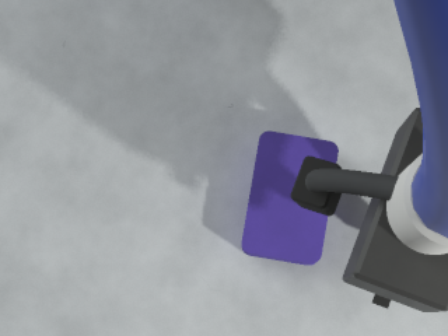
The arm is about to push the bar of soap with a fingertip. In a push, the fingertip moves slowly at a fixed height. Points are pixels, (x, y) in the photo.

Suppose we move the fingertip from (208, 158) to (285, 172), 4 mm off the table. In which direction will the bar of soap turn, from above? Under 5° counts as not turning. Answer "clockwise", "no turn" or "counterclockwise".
clockwise
